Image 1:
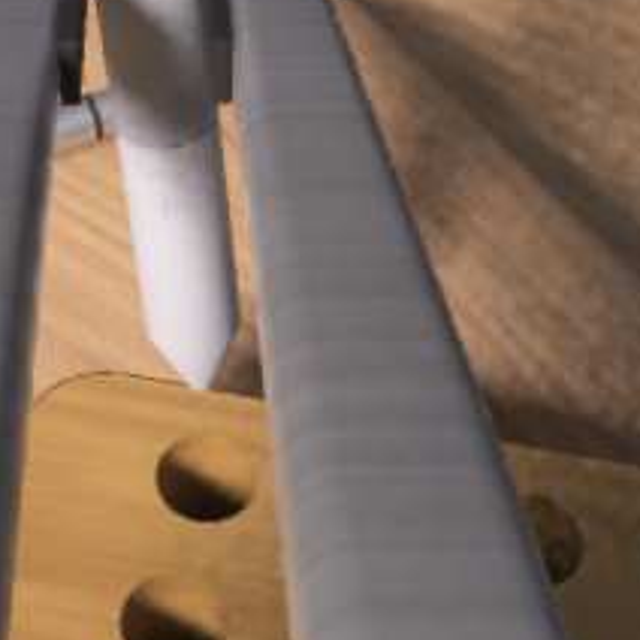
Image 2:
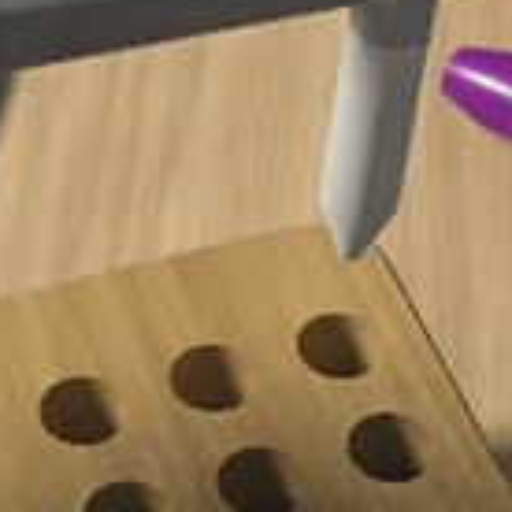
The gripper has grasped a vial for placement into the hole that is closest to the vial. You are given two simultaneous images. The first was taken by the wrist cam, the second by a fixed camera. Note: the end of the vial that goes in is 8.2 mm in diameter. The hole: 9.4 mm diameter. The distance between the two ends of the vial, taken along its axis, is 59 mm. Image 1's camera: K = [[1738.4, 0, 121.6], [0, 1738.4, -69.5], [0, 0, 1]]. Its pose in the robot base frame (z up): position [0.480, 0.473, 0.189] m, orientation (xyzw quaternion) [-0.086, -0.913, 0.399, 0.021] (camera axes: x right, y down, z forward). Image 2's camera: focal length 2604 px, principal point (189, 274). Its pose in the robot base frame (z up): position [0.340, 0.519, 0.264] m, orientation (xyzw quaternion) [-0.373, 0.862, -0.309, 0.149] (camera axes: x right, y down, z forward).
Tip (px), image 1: (201, 382)
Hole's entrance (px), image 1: (206, 477)
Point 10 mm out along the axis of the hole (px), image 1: (208, 411)
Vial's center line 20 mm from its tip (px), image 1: (178, 205)
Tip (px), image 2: (349, 255)
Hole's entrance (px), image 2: (339, 345)
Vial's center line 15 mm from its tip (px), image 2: (369, 140)
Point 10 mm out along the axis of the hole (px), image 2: (347, 284)
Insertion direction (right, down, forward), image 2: [-0.04, 0.66, 0.75]
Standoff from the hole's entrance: 13.7 mm
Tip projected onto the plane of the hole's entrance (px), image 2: (338, 340)
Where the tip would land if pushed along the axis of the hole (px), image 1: (199, 474)
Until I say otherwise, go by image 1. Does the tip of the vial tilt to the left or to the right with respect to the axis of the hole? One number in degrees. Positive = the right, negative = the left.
6
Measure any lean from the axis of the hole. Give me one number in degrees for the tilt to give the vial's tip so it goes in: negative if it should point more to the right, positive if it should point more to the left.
+6°
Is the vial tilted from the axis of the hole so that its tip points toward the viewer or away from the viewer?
Toward
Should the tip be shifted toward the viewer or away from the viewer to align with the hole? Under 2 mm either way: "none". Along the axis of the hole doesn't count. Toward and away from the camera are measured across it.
none
